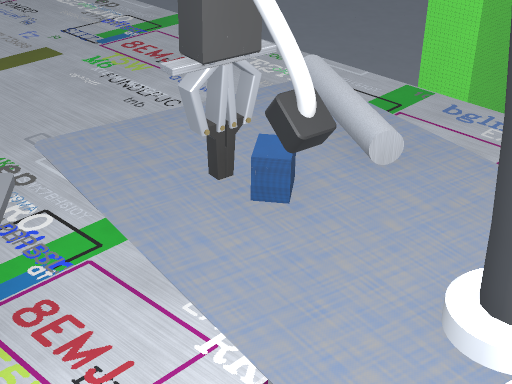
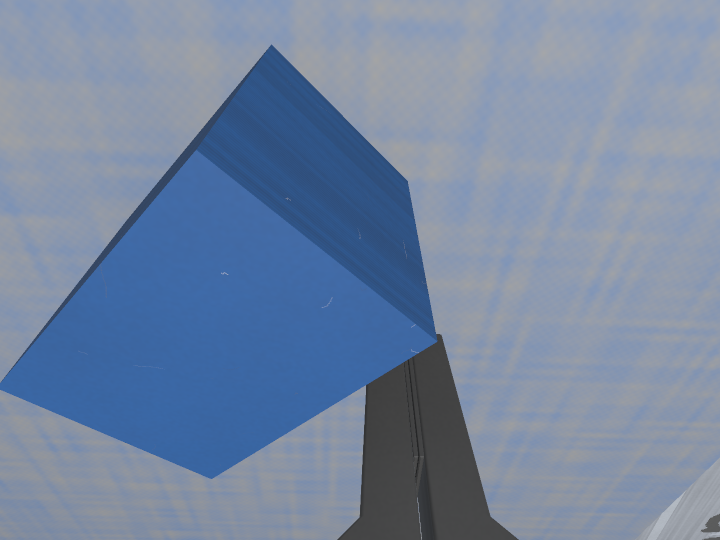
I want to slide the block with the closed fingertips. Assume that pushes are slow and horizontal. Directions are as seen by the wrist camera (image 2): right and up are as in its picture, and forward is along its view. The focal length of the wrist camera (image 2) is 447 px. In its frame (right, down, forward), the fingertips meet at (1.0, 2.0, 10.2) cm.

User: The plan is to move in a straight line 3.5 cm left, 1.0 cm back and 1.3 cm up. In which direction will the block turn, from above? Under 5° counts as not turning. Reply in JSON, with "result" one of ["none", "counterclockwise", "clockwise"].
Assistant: {"result": "clockwise"}

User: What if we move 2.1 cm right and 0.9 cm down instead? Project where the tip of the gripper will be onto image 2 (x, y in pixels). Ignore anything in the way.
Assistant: (495, 396)
